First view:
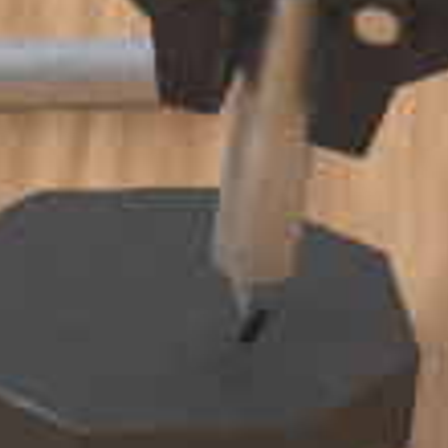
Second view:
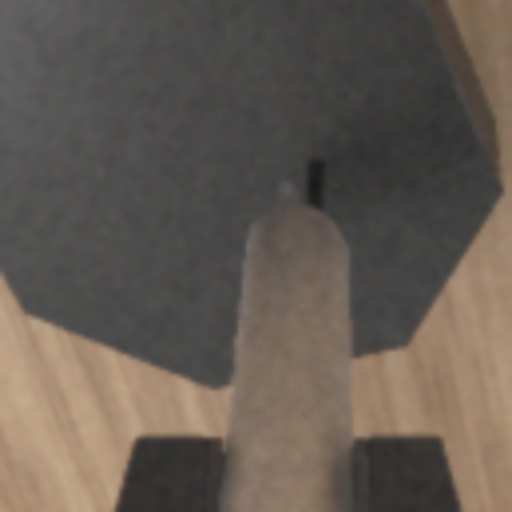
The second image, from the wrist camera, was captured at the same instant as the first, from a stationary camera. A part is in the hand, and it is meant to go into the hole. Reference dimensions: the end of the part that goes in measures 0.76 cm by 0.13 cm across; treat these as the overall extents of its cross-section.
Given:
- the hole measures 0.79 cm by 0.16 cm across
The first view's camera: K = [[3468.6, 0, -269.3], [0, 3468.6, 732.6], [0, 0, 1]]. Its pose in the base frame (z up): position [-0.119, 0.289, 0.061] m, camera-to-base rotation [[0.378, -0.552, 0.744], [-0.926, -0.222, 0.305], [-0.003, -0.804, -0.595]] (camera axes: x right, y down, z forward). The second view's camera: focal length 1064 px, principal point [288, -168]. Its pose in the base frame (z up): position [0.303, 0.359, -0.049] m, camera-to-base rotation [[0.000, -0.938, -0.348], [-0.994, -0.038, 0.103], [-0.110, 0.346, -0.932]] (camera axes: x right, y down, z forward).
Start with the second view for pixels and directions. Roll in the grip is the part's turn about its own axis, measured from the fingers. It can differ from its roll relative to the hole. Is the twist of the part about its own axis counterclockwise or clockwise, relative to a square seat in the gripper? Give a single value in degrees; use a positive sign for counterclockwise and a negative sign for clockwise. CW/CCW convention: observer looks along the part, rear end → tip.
+27
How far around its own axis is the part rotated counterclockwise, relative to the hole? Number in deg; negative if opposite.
+27
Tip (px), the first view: [243, 304]
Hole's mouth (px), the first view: [253, 326]
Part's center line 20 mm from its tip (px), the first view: [271, 150]
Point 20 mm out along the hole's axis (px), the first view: [268, 170]
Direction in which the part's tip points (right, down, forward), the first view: [-0.06, 0.78, 0.62]
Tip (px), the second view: [299, 206]
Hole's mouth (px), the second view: [316, 193]
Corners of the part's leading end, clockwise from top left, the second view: [277, 182], [288, 177], [321, 231], [311, 235]
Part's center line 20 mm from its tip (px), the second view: [293, 366]
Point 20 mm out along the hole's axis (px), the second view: [296, 344]
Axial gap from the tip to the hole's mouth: 3 mm
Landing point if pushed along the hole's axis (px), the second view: [302, 190]
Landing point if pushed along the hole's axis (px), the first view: [241, 323]
